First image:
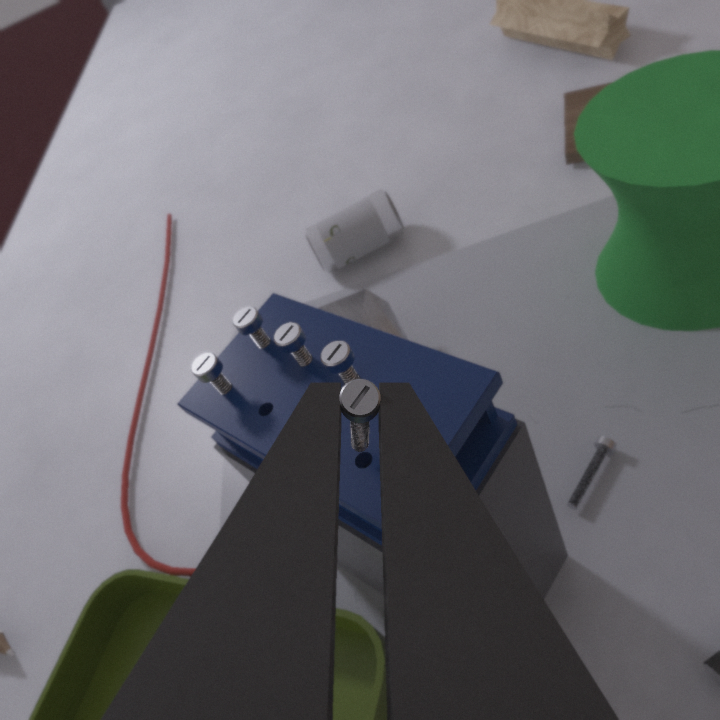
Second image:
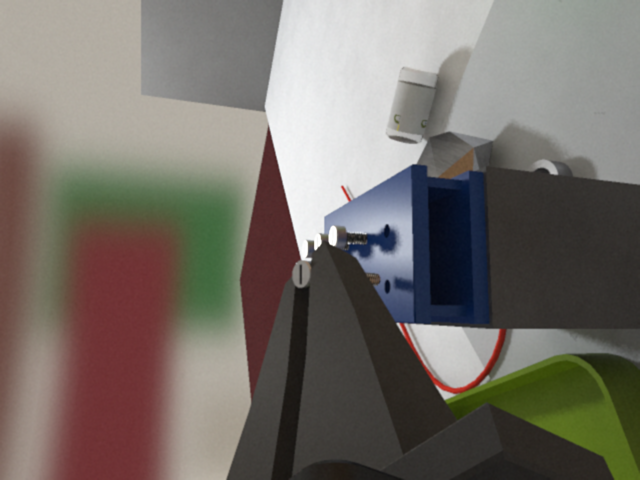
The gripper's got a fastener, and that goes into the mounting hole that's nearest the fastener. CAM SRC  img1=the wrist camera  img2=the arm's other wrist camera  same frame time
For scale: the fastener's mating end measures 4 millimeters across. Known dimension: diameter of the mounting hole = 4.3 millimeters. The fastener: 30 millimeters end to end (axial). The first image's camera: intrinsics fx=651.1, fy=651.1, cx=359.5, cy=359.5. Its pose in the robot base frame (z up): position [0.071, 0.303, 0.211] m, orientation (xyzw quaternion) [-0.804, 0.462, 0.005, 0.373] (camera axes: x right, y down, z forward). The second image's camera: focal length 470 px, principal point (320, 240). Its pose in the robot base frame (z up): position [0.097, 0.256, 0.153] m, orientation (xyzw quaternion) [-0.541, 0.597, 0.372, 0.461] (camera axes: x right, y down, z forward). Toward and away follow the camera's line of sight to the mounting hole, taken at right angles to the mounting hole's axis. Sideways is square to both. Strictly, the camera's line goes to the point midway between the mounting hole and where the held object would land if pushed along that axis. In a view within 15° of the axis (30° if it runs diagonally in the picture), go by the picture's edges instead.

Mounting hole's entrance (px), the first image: (363, 460)
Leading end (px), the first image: (360, 443)
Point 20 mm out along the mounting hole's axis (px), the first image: (329, 412)
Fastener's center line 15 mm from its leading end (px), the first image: (360, 422)
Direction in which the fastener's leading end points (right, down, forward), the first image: [0.00, 0.40, 0.92]
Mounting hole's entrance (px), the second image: (387, 286)
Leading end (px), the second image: (375, 279)
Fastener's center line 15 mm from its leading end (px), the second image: (341, 277)
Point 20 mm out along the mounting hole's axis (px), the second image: (323, 284)
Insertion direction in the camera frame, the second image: [0.95, 0.06, 0.30]
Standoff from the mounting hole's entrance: 3.2 mm
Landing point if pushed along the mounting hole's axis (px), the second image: (385, 280)
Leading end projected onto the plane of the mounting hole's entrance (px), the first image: (364, 450)

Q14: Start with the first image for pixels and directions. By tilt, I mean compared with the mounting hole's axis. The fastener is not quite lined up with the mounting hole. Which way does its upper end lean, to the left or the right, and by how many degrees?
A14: To the right, 9°

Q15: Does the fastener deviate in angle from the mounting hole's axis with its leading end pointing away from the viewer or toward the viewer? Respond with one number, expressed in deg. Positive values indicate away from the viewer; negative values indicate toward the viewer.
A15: 24

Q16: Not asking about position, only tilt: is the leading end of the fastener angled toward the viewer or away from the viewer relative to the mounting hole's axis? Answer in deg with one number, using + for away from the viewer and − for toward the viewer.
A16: 24

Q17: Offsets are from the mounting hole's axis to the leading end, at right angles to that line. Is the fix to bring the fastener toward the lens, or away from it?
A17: Toward the lens, 1.9 mm.

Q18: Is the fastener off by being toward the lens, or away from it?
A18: Away from the lens, 1.9 mm.

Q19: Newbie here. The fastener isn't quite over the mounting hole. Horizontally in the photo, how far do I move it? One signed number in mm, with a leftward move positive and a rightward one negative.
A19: +1.5 mm

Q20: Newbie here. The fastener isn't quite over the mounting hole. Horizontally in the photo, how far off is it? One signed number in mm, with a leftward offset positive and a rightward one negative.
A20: -1.5 mm

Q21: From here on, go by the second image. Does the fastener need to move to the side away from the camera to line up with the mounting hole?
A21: No

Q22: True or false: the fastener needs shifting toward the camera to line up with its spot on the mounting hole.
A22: True
